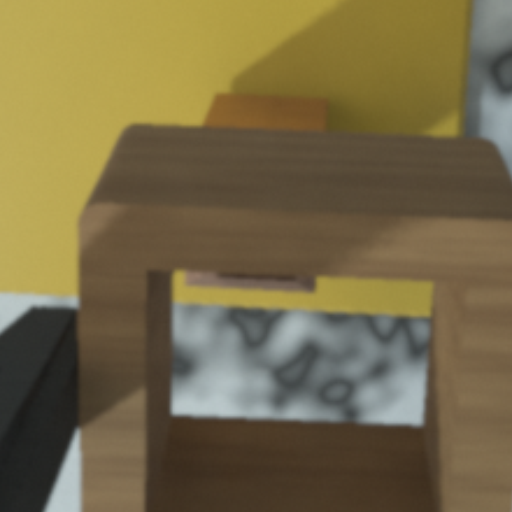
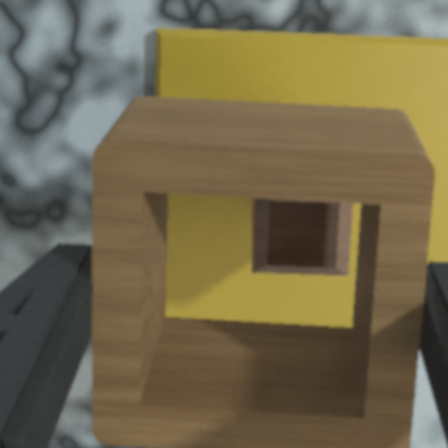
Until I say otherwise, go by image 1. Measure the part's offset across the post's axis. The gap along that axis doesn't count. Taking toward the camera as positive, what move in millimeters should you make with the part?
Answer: 2.4 mm

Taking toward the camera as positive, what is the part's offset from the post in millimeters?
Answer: -2.4 mm

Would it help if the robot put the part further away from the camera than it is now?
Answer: No

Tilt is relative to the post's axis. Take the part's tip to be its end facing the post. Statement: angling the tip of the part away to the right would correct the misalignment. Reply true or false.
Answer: true

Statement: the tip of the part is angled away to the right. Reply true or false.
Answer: false

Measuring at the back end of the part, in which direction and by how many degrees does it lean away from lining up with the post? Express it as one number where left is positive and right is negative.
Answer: -2.4°

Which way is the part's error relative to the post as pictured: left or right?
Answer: Right

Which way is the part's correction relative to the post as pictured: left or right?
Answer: Left
